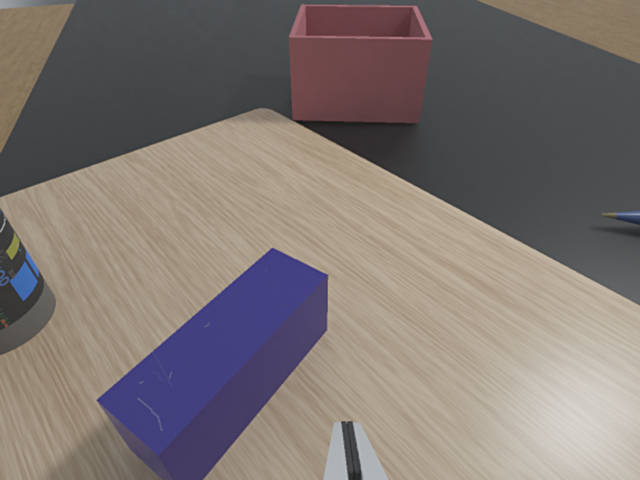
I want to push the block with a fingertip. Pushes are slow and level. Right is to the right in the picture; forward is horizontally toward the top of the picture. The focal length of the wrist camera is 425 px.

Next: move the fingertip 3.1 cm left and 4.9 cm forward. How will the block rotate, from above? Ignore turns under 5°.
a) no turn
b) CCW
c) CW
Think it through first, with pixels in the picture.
The push goes from [346, 433] to [272, 324].
In the picture, it goes mostly up.
The center of mass is at [234, 358]. Projected to the push's height, it's at [233, 354].
The push's line passes right of the center of mass.
Pushing up, right of the center of mass, turns it counterclockwise.
Answer: b

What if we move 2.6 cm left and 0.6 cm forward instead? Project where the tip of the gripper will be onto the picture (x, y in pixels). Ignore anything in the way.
[275, 418]

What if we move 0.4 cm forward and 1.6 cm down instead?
[344, 441]
